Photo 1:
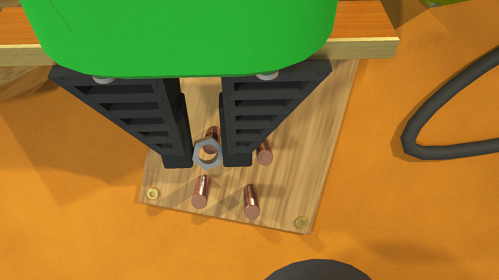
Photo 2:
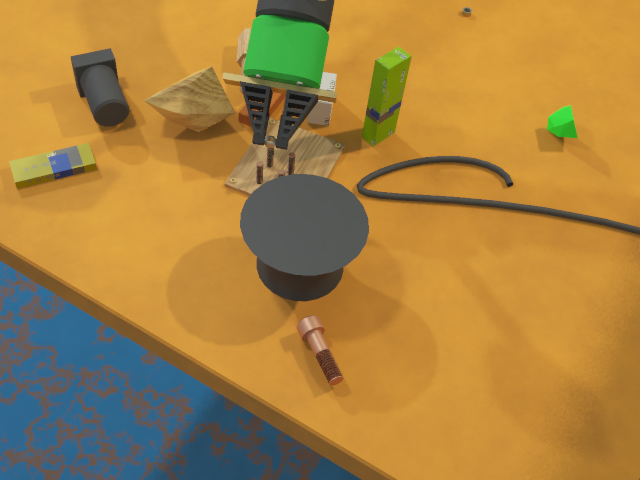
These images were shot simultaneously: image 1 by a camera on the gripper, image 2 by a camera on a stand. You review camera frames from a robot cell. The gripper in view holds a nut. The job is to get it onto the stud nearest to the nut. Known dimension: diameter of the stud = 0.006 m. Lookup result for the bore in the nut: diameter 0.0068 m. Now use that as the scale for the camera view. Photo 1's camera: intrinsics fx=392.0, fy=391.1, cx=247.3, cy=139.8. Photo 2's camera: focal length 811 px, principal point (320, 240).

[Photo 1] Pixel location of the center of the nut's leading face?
(206, 150)

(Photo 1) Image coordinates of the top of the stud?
(210, 146)

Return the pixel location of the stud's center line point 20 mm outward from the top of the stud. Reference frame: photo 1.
(205, 163)

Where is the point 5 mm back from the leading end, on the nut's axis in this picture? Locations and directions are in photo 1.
(208, 154)

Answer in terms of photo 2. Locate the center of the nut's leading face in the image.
(269, 143)

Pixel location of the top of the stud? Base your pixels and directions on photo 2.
(270, 146)

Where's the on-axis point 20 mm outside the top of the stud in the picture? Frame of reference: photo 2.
(271, 130)

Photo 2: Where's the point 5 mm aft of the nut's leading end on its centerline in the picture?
(270, 139)

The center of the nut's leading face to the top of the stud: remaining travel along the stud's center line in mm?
3.8 mm

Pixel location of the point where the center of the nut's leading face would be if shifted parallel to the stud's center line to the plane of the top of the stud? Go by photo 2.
(269, 147)

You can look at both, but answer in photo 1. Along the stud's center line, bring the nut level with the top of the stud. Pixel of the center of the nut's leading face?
(207, 147)

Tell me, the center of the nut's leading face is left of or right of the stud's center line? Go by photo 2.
left

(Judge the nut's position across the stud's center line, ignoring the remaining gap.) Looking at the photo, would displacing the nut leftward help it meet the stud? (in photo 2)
No

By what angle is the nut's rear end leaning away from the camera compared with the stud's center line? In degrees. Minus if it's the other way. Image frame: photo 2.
-0.6

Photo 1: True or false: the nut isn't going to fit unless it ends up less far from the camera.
True

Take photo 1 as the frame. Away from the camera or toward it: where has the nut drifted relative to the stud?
Away from it
